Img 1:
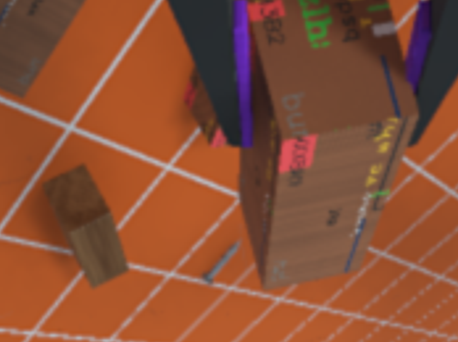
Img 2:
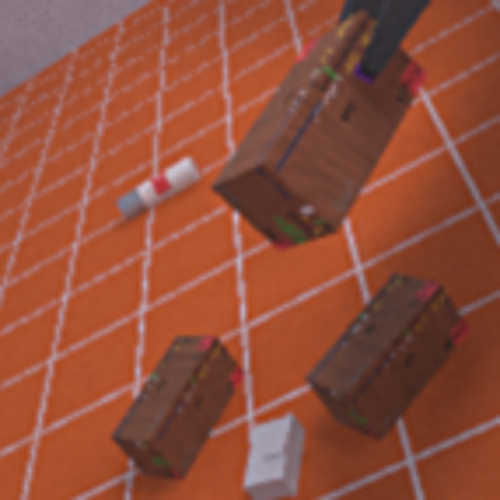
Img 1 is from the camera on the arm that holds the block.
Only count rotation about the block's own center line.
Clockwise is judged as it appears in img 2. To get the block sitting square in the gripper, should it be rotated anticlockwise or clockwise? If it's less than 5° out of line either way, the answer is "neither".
anticlockwise
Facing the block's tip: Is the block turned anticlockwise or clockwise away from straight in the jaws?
clockwise
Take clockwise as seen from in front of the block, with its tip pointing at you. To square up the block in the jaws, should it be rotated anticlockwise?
yes
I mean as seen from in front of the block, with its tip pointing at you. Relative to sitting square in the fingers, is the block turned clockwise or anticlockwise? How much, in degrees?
15° clockwise
